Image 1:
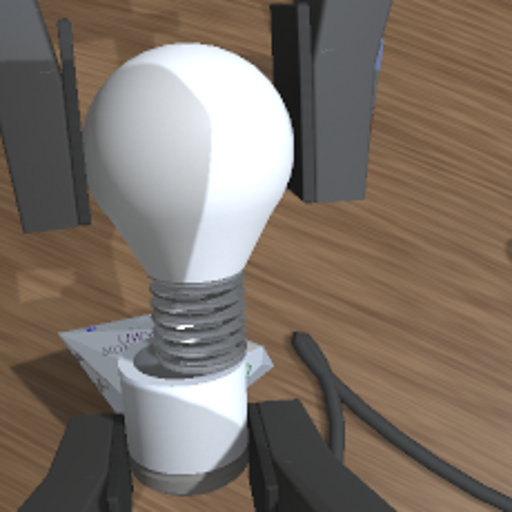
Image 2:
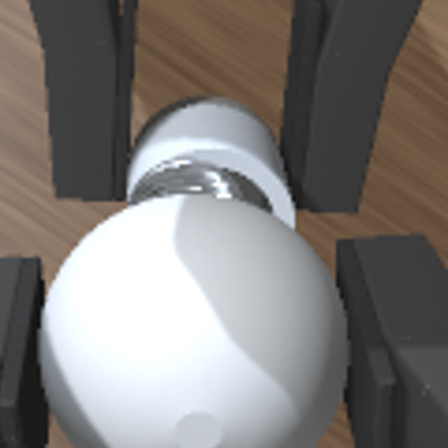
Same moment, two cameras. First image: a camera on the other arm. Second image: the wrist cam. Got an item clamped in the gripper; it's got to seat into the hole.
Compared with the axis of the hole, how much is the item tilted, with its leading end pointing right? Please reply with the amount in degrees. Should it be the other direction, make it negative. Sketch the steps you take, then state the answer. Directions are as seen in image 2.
Leading end at (186,213)
50 mm back along its center line: (197,407)
If it were straight, that would be at (197,407)
The difference has a component of 0.0 px right
At about 9.68 px/mm, that's 0.0 / 9.68 = 0.0 mm
Its back end leans asin(0.0 / 50) = 0° that way
Answer: 0
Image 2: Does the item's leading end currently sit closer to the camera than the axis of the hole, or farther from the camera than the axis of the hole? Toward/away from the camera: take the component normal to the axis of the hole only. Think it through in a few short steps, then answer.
Image 2: leading end at (186,213), hole at (210,227)
Image 1: leading end at (201,355), hole at (181,357)
Let g be the gap along the axis, d the offset away from image 2's camera, and s the offset to the right in image 2
s ≈ -3.2 mm
In image 2 it looks -2.2 mm out along the axis: 0.41 g + 0.91 d + 0.02 s = -2.2
In image 1 it looks 0.1 mm out along the axis: 0.9 g + 0.42 d - 0.06 s = 0.1
Solving: g = 1.3 mm, d = -2.9 mm
Answer: Closer
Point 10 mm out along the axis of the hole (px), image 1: (177,306)
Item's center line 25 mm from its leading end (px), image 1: (192,221)
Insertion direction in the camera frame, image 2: [-0.02, -0.46, 0.89]
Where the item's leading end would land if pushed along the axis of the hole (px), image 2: (186,209)
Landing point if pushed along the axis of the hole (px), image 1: (201,361)
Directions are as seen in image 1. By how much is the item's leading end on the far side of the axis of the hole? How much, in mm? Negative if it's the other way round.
-2.5
